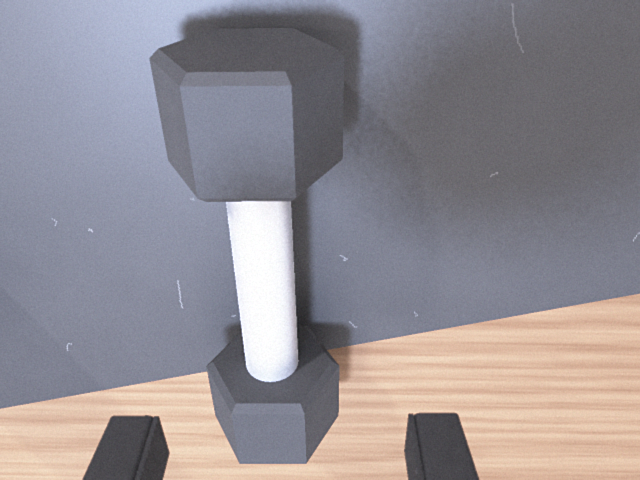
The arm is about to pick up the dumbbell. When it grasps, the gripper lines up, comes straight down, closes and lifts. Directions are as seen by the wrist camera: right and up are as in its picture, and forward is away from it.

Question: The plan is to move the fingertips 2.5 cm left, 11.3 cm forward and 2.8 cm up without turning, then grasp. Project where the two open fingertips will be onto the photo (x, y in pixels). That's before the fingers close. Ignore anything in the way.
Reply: [181, 275] and [305, 274]

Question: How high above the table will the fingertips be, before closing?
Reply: 2.0 cm

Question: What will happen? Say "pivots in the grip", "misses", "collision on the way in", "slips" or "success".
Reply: success

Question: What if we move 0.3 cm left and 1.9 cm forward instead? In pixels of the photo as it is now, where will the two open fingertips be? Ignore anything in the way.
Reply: [173, 408] and [382, 406]
